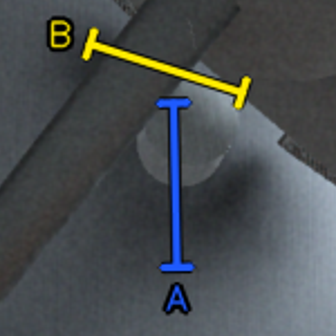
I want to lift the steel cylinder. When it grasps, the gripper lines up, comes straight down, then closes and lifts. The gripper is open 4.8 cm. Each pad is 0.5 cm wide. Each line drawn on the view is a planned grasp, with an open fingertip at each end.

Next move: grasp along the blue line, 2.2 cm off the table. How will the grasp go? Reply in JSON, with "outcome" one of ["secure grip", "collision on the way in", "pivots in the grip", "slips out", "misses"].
{"outcome": "collision on the way in"}
